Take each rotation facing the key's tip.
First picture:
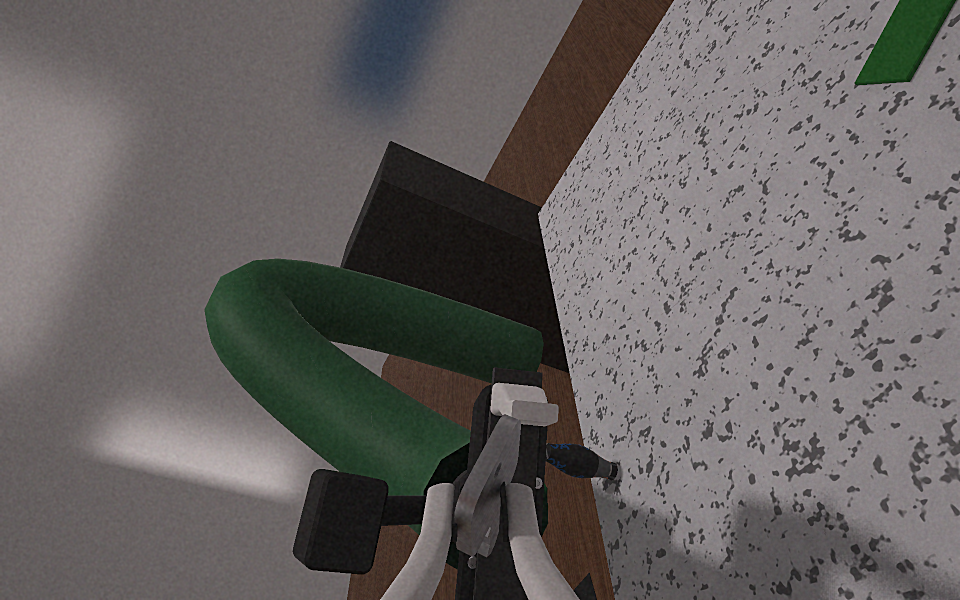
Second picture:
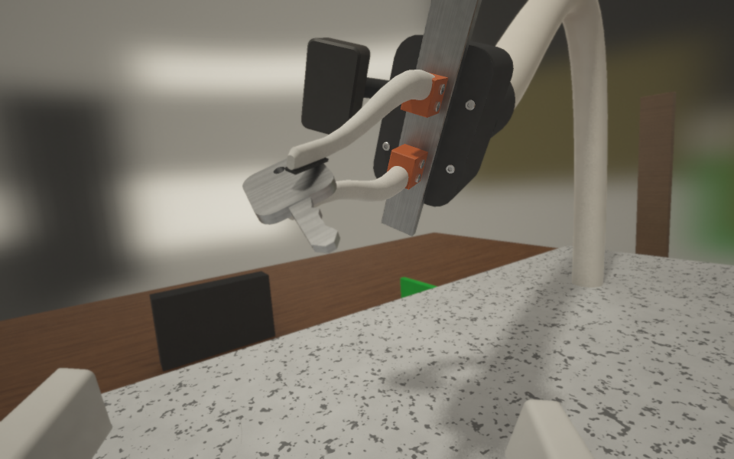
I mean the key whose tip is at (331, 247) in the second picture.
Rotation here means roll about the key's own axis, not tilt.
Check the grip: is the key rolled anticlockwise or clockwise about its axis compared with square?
anticlockwise
